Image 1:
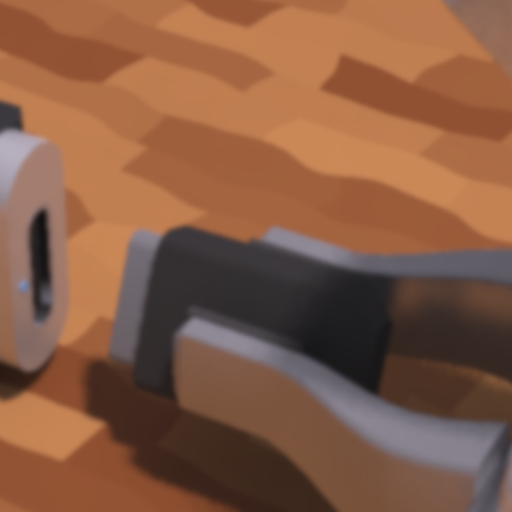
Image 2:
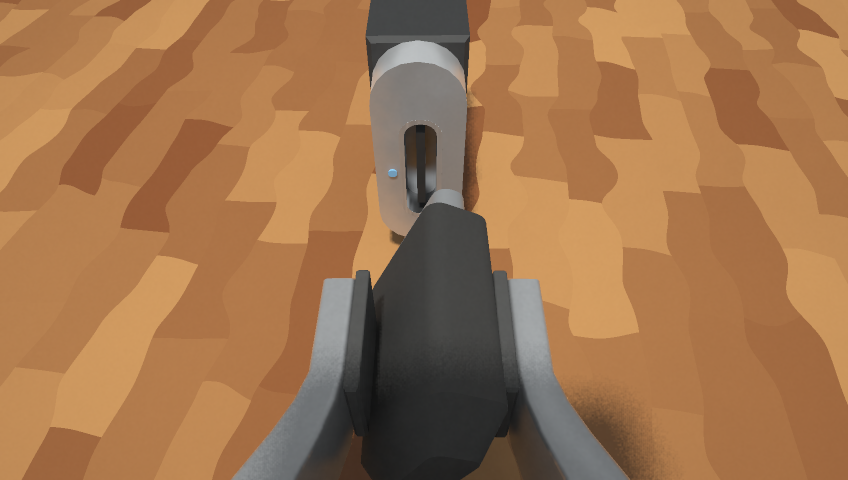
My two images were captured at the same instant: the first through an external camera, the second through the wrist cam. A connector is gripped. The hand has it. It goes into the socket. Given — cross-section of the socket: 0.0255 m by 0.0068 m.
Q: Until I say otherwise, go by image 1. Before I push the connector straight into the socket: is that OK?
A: No. Twist the connector 25 degrees counterclockwise, as seen from its rear end. Shift the connector 1 mm to the near side. Then slide it straight in.
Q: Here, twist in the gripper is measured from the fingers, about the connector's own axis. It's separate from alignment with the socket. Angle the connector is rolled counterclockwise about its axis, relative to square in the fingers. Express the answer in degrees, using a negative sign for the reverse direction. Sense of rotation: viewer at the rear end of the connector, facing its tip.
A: -25
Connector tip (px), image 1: (125, 295)
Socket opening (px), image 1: (40, 268)
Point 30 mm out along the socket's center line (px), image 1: (187, 316)
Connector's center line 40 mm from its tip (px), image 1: (332, 360)
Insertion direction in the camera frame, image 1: [-0.83, -0.25, 0.50]
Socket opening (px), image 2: (421, 172)
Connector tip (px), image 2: (425, 231)
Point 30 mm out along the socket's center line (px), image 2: (420, 281)
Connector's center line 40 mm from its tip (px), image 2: (427, 427)
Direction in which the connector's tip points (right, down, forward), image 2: [-0.01, -0.74, 0.67]
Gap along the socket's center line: 17 mm
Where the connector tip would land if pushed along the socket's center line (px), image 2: (425, 174)
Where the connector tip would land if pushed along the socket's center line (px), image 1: (43, 267)
